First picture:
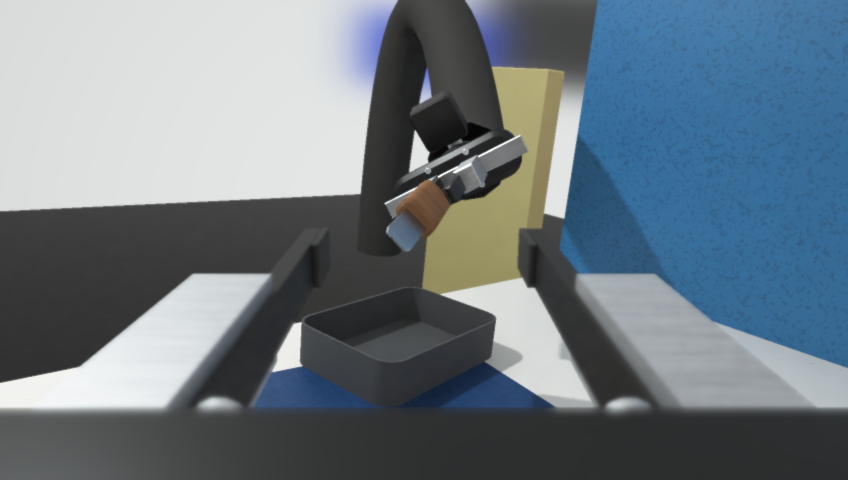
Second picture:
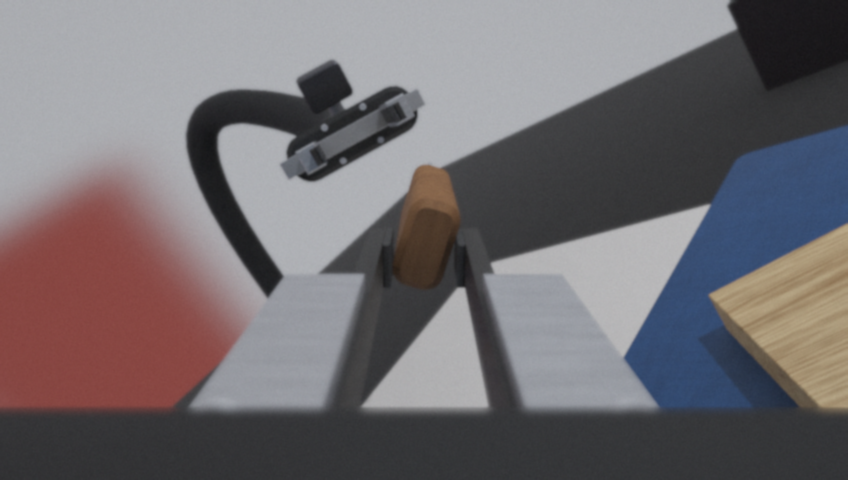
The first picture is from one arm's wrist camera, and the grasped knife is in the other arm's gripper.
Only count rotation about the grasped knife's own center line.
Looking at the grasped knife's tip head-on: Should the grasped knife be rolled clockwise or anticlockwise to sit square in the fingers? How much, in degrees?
16.8° clockwise
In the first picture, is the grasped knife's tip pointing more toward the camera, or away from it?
toward
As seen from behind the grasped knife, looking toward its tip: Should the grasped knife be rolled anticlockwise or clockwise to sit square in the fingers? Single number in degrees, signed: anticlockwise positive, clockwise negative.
16.8
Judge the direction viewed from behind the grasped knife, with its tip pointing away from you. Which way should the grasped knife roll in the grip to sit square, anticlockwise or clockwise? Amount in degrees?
16.8° anticlockwise
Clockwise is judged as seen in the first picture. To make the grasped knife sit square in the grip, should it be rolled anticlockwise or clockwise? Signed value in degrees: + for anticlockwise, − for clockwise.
-16.8
